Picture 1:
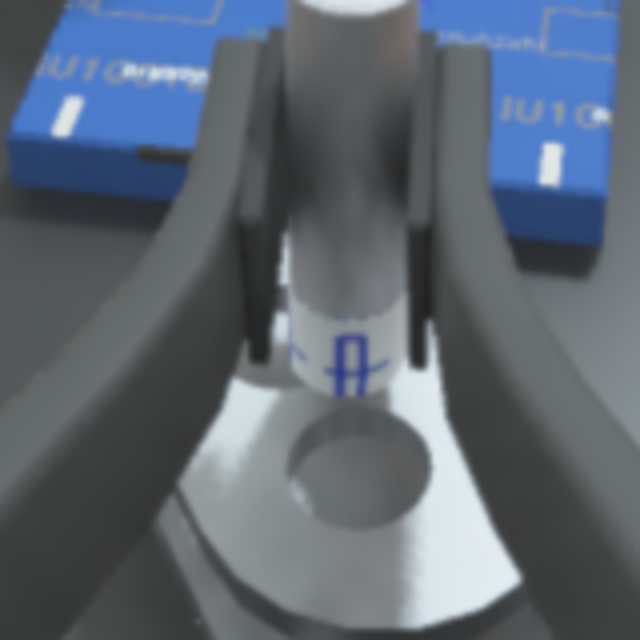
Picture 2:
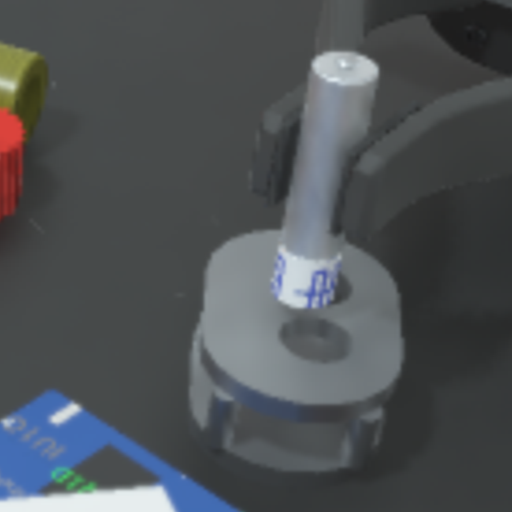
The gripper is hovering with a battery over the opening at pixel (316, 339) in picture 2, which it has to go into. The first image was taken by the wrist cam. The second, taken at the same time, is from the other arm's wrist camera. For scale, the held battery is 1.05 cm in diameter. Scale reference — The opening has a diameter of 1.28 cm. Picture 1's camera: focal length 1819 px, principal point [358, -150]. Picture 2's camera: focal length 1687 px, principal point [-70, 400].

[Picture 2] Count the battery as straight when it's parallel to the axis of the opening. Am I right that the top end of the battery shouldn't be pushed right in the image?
No
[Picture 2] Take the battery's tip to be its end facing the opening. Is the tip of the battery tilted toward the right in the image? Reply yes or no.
yes
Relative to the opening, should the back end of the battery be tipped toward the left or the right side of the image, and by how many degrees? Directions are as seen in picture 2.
Toward the right side, 1.6 degrees
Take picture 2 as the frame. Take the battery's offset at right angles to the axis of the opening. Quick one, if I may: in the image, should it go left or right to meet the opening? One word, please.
right
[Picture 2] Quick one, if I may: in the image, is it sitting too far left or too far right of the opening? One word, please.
left
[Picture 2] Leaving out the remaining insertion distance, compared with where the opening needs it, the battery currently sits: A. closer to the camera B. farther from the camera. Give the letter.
B
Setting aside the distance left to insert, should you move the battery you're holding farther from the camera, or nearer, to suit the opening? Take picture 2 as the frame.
Nearer
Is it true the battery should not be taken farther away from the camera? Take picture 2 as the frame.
Yes
